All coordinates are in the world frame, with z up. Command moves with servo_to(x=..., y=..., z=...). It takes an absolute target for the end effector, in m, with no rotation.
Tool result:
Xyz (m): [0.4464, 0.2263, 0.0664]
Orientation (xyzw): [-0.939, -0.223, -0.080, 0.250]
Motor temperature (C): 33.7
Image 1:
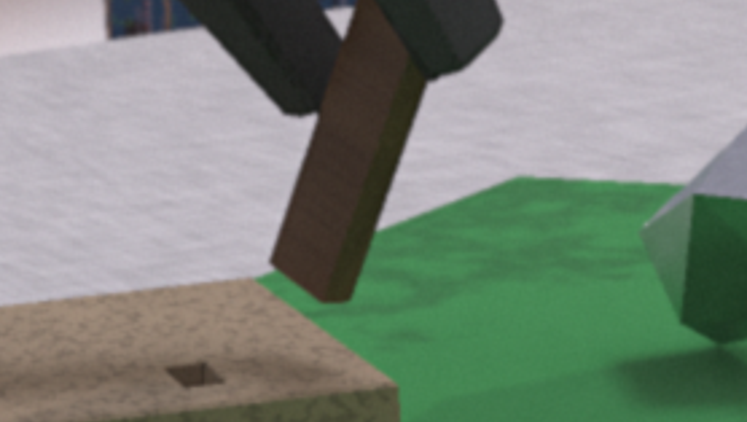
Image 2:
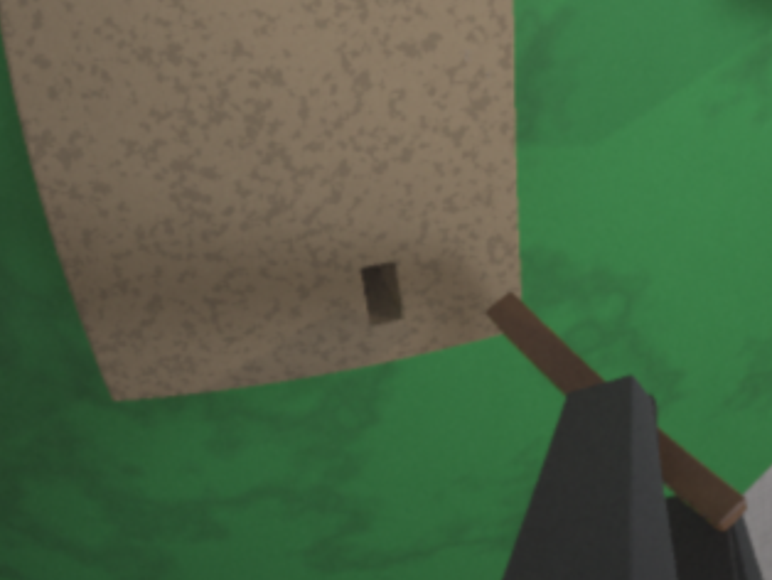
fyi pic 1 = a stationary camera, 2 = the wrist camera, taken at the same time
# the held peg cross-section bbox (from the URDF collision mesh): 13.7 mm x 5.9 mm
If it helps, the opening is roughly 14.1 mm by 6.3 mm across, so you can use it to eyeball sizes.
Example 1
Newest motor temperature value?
33.7 C

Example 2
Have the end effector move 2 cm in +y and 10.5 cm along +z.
servo_to(x=0.4464, y=0.2463, z=0.1714)
